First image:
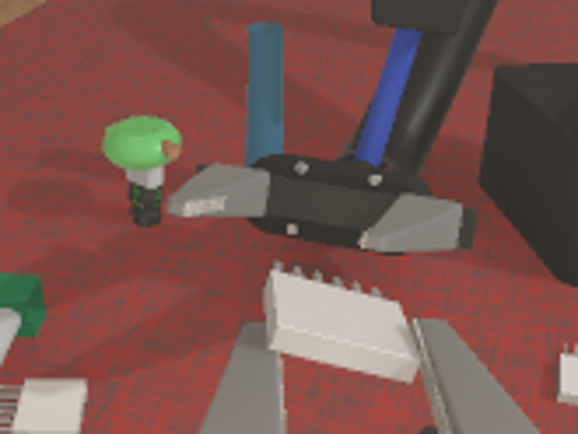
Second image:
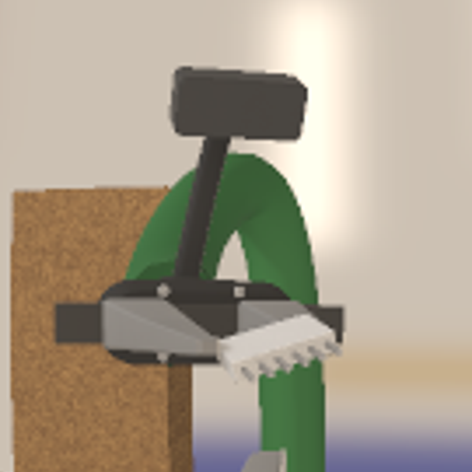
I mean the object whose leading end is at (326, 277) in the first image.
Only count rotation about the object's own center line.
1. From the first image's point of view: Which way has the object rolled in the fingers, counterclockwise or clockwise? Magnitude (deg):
Clockwise, 17°
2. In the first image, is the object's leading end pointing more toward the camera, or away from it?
Away
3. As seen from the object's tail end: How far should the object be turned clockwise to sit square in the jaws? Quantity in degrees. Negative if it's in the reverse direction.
-17
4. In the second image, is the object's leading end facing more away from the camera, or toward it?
Toward
